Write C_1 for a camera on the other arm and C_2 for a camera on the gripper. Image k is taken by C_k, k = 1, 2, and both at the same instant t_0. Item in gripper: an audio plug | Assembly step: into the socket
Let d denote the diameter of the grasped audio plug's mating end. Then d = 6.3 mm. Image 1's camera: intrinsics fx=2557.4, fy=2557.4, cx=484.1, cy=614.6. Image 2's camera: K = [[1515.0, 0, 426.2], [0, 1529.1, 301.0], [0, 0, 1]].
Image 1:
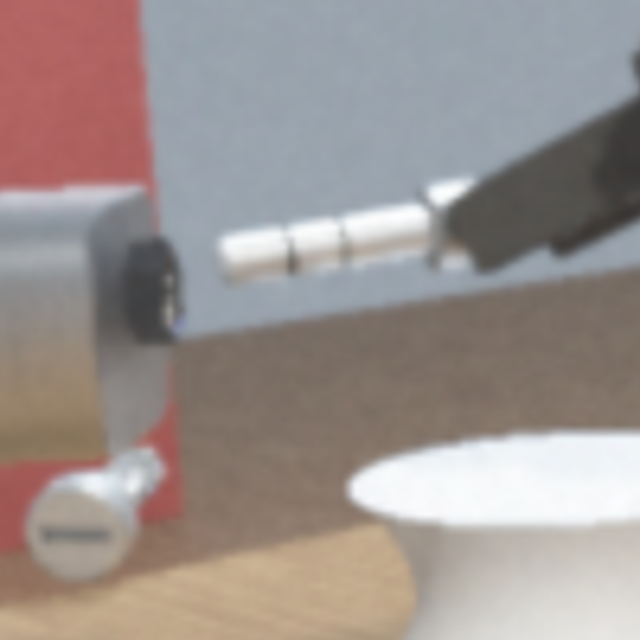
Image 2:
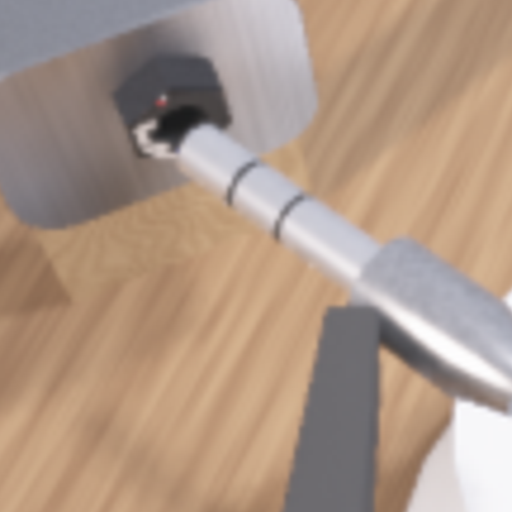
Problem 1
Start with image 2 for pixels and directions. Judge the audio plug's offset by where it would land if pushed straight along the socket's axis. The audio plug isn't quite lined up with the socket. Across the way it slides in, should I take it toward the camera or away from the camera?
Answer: away
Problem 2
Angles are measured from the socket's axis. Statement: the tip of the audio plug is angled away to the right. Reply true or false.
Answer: false
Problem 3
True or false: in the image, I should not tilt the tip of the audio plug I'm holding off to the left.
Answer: True
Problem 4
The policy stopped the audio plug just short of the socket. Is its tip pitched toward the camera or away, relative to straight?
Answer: Its tip is pitched away from the camera.
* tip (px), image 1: x=217, y=263
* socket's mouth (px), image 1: x=173, y=291
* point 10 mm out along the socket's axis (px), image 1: x=248, y=288
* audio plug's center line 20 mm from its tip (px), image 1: x=359, y=240
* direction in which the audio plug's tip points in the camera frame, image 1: [-0.93, 0.20, -0.32]
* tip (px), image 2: x=192, y=145
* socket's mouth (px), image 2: x=180, y=125
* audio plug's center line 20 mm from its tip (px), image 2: x=316, y=234
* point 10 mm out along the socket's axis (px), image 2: x=207, y=189
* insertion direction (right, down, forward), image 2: [-0.39, -0.79, 0.47]
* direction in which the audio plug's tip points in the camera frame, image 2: [-0.74, -0.52, 0.42]
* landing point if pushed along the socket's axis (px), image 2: x=176, y=107
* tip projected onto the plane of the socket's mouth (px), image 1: x=171, y=265
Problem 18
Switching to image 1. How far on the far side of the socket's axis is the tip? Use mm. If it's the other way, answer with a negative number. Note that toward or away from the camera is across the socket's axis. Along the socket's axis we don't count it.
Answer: -0.2
